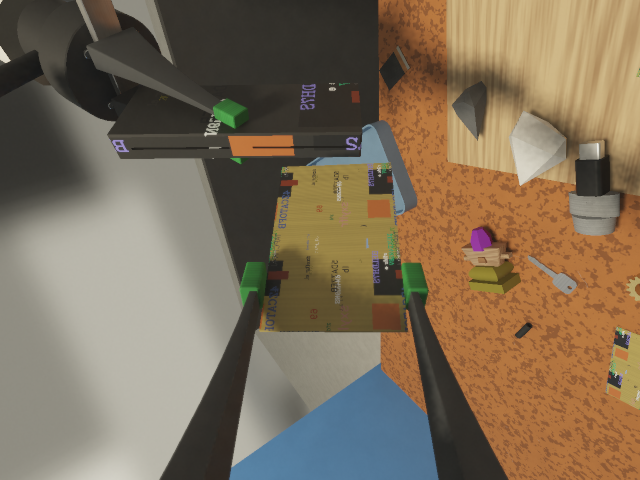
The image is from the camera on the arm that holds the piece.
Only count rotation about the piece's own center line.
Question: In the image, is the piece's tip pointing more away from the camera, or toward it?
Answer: Away
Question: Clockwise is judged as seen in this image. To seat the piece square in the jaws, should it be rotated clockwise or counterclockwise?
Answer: Clockwise
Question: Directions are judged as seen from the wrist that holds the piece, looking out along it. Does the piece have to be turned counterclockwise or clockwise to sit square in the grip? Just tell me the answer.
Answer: Clockwise
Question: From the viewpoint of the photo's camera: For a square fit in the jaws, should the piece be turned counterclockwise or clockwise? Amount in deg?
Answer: Clockwise, 3.6°
